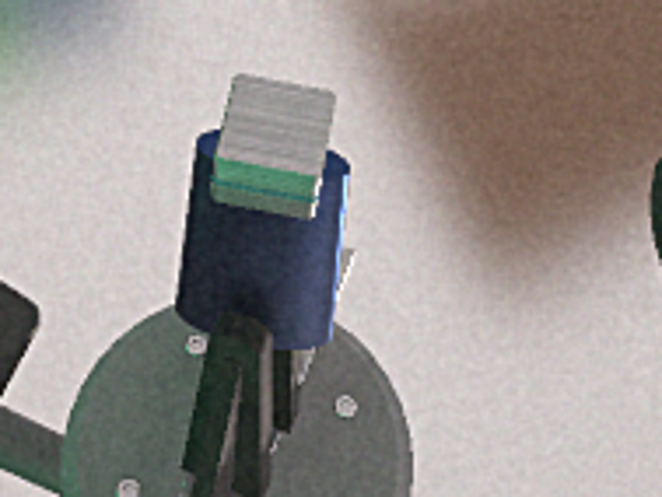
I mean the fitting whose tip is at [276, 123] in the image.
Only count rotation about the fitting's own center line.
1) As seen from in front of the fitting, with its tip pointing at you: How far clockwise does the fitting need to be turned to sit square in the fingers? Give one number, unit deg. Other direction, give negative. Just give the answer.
11.5

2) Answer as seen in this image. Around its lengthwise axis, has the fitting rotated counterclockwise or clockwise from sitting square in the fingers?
counterclockwise

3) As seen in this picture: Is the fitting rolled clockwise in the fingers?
no

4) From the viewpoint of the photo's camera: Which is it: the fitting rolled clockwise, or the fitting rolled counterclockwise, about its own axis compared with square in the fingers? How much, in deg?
11.5° counterclockwise
